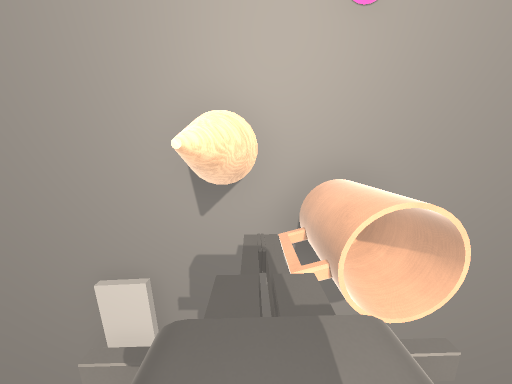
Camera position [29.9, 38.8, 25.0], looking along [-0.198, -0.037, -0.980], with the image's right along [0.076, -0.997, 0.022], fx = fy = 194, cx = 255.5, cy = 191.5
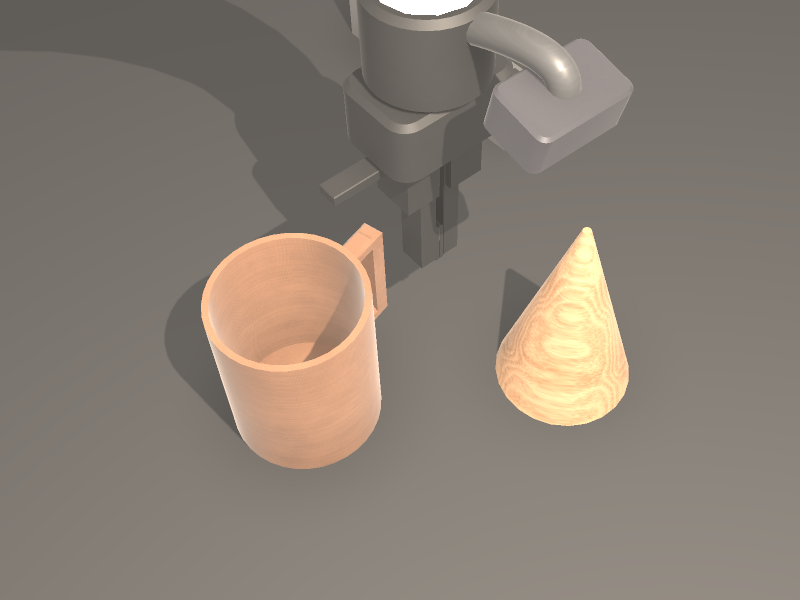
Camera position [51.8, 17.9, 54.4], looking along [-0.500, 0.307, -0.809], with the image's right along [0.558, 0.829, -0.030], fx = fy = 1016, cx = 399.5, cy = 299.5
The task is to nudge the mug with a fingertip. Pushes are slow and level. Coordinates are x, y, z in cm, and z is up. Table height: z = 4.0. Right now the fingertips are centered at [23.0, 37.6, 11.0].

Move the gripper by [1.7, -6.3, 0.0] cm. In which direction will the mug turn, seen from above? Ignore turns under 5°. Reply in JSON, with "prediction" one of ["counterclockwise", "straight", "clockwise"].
{"prediction": "clockwise"}

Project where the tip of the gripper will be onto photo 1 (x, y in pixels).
[343, 228]

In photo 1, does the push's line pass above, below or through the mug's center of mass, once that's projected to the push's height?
Above it
